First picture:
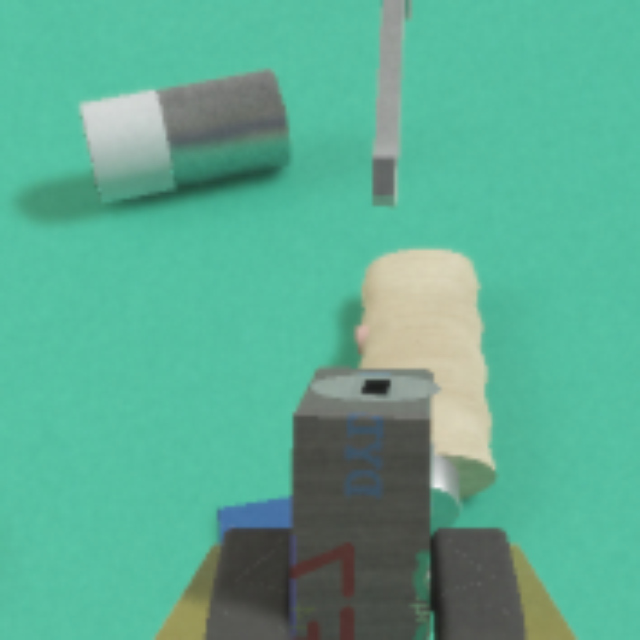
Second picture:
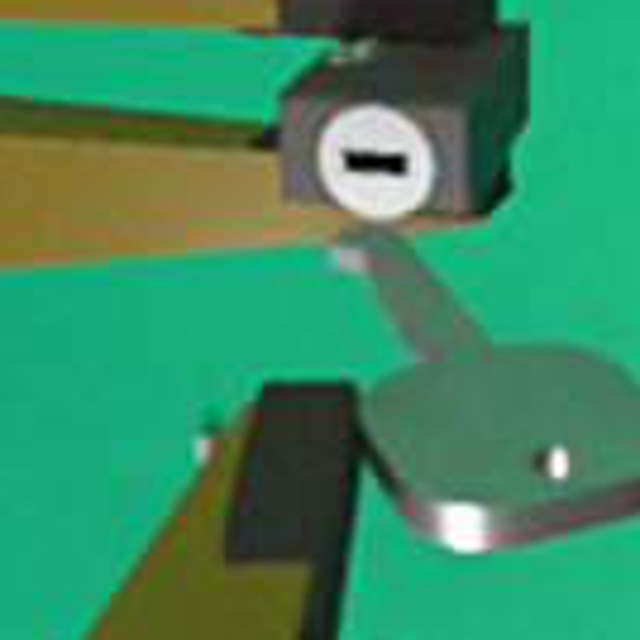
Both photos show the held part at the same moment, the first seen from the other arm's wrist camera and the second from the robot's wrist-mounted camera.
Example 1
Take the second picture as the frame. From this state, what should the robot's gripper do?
Swing the held part's back end 35.9° left, pivoting on its tip. Move the held part 3.6 mm left. Then guide it straight in.

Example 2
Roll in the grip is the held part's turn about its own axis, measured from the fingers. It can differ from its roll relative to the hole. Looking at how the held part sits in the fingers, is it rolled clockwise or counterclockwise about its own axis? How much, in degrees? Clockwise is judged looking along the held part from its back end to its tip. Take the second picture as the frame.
Clockwise, 0.3°

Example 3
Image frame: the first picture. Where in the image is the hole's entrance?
(376, 387)

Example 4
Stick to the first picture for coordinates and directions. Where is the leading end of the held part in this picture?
(383, 201)

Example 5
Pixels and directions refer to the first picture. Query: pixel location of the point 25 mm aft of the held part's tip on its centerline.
(393, 16)

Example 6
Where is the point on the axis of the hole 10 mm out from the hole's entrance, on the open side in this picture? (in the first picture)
(377, 290)

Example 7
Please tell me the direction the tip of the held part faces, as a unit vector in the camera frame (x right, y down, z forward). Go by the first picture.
[-0.05, 0.85, -0.53]

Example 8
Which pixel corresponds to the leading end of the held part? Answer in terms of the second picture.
(355, 236)

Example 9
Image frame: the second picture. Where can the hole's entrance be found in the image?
(375, 162)

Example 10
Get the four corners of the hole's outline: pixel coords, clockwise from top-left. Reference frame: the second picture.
(342, 148), (408, 153), (409, 176), (343, 171)

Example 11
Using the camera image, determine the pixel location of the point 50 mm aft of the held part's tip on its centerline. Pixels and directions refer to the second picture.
(558, 488)

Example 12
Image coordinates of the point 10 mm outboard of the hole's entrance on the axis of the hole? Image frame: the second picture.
(348, 197)

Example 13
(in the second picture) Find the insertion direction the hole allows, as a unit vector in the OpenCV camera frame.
[0.23, -0.25, 0.94]

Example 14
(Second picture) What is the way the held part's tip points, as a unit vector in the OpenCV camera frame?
[-0.38, -0.24, 0.89]

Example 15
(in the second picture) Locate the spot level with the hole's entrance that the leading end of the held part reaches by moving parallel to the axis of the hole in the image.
(406, 168)

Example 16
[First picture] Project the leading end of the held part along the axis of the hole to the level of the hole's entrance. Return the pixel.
(381, 380)

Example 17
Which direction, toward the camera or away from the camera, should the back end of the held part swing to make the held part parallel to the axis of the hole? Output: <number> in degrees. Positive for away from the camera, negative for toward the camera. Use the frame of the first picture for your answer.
-35.8

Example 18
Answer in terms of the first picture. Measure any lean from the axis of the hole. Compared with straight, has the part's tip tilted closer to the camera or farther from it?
Closer to the camera.
